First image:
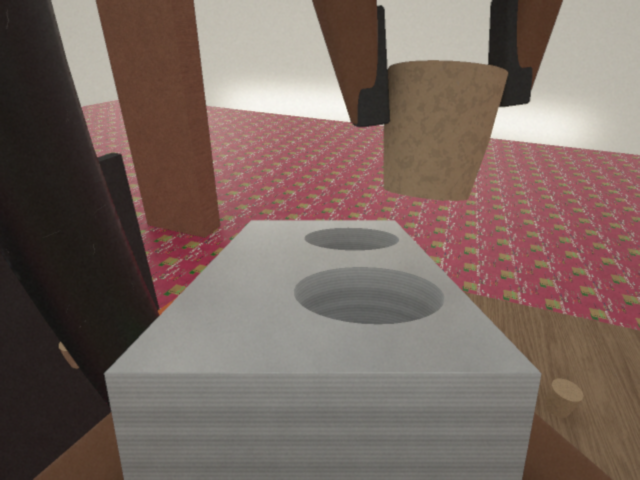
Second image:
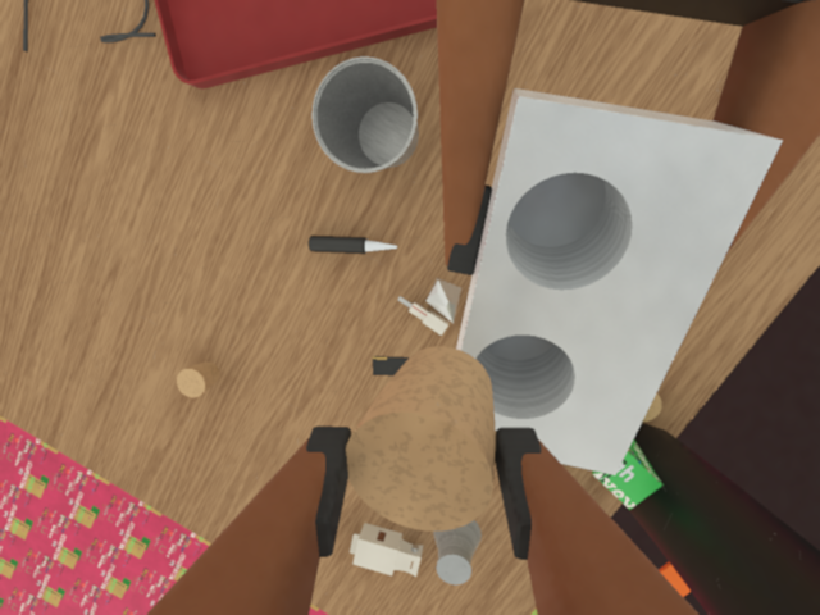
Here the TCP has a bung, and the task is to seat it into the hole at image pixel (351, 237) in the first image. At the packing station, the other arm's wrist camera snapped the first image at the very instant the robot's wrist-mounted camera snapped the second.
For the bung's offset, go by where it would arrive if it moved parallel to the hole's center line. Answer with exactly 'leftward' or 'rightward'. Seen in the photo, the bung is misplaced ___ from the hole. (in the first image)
rightward
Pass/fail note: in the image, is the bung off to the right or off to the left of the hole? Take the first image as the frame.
Off to the right
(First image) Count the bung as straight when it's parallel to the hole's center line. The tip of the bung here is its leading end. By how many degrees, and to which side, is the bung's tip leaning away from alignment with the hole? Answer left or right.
5.3 degrees, left
